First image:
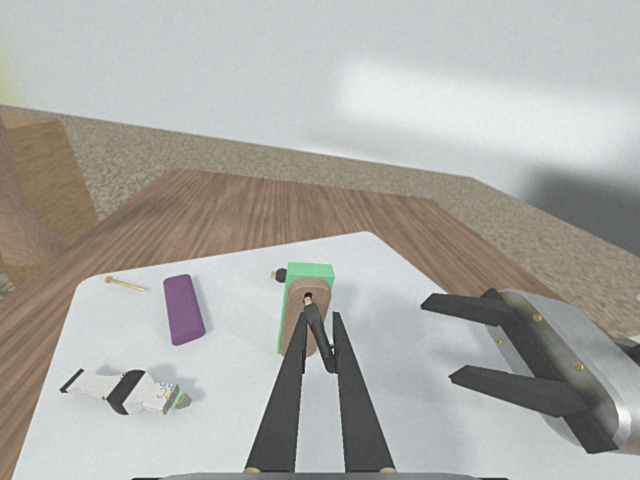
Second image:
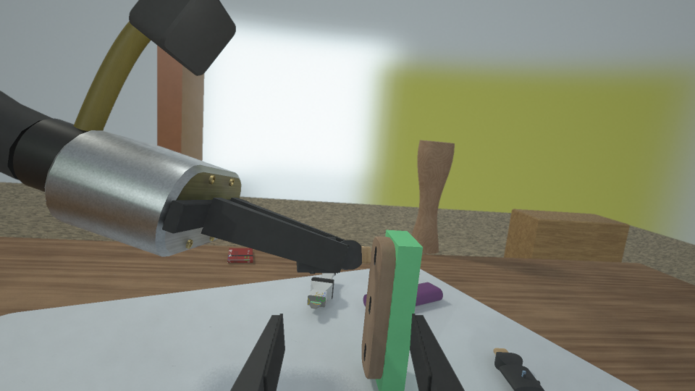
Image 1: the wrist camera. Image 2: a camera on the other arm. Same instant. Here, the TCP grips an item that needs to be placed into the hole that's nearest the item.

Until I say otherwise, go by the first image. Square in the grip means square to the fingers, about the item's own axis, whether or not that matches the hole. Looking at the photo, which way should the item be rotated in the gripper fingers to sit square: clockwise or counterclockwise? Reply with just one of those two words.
clockwise
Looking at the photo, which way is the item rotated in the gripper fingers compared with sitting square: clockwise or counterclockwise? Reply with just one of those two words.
counterclockwise
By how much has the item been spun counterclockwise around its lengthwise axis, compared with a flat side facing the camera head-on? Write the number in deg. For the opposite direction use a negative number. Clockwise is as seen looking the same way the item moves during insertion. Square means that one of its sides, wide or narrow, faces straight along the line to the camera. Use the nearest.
0.4
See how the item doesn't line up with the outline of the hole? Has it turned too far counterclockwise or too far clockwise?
counterclockwise
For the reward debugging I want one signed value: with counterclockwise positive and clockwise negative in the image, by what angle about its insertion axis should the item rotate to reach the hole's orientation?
-22.2°
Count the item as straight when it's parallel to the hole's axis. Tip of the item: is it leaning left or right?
Left.
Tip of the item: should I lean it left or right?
Right.
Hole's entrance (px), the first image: (307,298)
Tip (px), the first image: (308,301)
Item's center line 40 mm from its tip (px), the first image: (328,359)
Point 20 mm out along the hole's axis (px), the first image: (310,323)
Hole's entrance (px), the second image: (375,255)
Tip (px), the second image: (369,255)
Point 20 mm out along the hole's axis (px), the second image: (342,254)
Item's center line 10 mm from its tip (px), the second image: (353,255)
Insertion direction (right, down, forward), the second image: [0.99, 0.07, 0.13]
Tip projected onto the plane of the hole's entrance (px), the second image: (375,255)
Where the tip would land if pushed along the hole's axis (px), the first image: (307,297)
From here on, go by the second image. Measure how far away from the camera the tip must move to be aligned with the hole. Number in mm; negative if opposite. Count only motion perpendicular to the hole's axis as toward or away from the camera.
0.1
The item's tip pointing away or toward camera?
away
